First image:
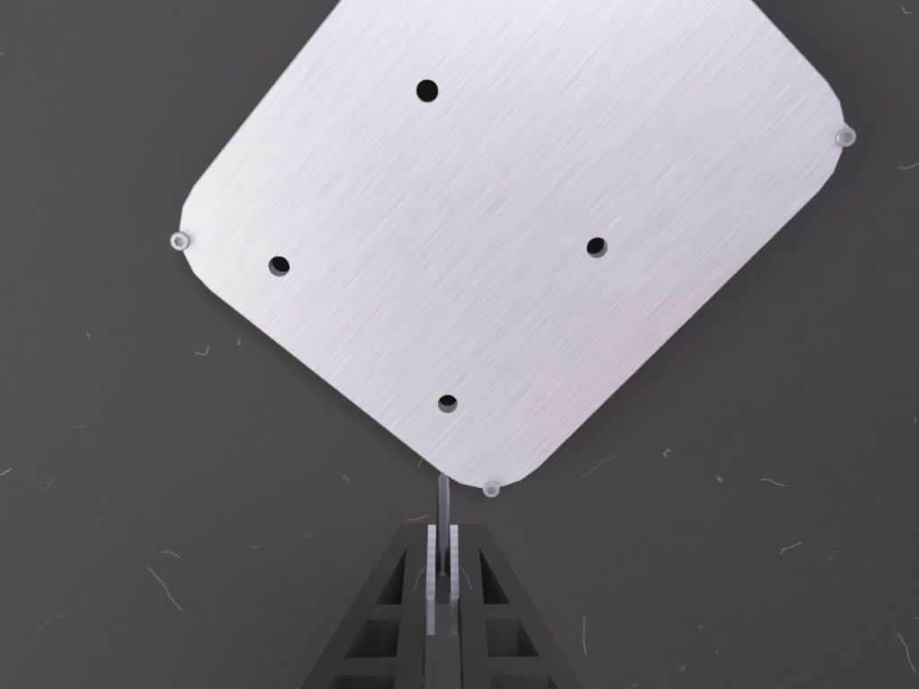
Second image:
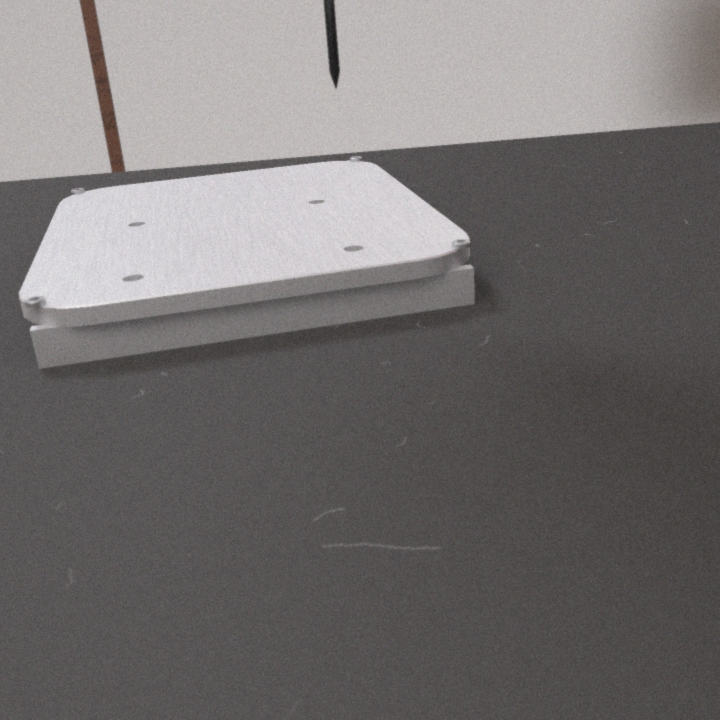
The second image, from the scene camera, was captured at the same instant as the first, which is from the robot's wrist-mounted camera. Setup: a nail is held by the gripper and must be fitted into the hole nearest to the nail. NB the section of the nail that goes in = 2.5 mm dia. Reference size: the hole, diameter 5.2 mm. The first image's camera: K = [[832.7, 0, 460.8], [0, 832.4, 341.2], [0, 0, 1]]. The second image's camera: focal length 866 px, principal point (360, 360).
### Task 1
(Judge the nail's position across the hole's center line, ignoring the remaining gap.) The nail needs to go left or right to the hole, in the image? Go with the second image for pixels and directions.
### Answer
Right

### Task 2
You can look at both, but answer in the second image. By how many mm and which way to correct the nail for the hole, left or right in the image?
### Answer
1.2 mm right

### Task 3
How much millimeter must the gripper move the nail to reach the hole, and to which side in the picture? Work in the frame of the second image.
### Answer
1.2 mm to the right
